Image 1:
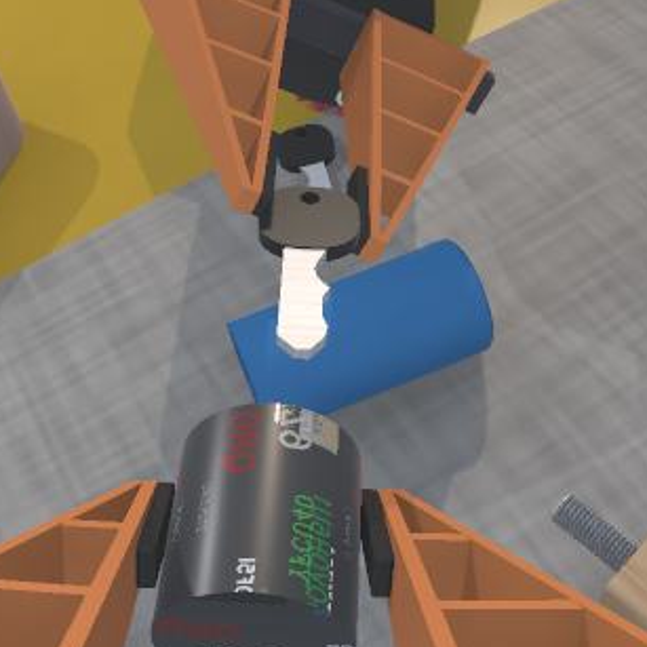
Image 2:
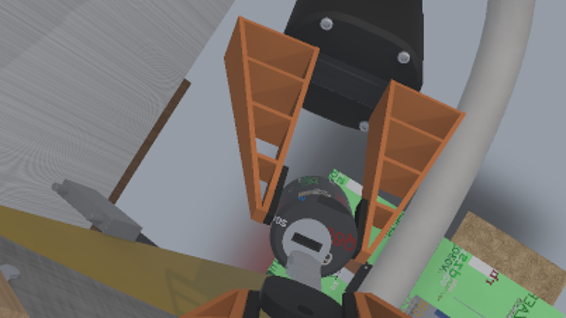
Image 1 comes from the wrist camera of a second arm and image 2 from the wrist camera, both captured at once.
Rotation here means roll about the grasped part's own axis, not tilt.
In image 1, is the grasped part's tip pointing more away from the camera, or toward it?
toward
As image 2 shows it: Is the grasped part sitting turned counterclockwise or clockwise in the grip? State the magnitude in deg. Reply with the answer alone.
22 degrees clockwise
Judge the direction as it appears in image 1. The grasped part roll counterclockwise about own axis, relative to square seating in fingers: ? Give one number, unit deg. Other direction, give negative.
22
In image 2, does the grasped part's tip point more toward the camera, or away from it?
away
